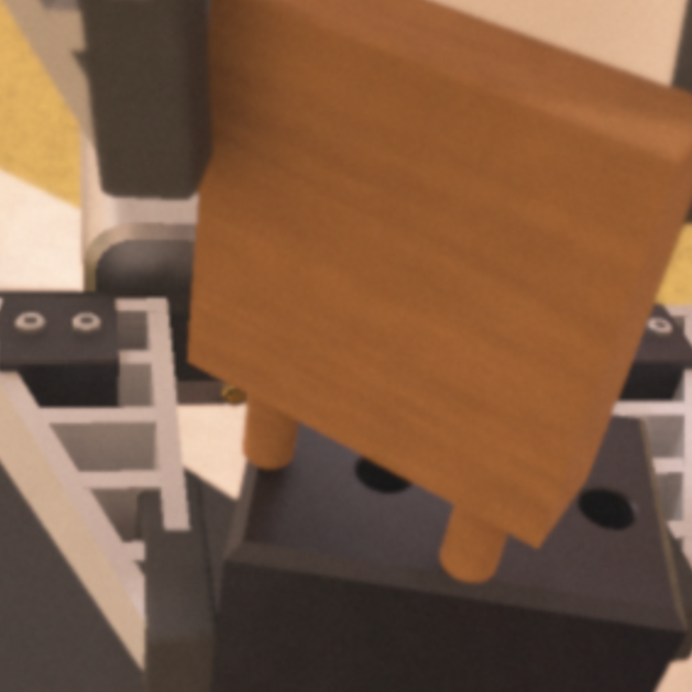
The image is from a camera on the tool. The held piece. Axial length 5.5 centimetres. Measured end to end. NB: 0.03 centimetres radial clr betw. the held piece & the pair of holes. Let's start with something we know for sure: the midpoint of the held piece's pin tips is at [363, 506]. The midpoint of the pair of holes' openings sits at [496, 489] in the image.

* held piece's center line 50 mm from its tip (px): [452, 92]
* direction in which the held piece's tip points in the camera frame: [-0.14, 0.76, 0.63]
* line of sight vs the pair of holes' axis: 48 deg
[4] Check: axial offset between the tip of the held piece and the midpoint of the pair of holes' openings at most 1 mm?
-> yes
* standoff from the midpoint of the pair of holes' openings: 0.2 mm
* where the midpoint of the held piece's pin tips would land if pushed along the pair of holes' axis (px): [363, 507]
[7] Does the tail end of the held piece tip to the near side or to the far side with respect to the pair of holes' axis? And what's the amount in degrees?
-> 0 deg
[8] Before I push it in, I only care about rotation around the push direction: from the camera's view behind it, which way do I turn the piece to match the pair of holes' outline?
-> Counterclockwise
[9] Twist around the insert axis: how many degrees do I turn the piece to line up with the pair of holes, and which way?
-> 28°, counterclockwise
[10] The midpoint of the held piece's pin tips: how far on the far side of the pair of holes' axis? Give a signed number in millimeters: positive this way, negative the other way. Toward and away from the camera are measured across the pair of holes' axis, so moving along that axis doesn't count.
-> -8.8
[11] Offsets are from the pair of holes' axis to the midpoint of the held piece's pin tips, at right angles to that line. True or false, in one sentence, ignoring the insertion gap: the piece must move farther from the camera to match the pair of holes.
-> True, it must move farther from the camera.
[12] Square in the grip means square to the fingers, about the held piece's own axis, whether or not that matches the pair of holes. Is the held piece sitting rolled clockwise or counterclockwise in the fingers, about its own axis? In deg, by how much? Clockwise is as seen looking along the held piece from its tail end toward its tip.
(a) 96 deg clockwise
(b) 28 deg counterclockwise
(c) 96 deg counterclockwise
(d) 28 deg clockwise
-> d
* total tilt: 0 deg
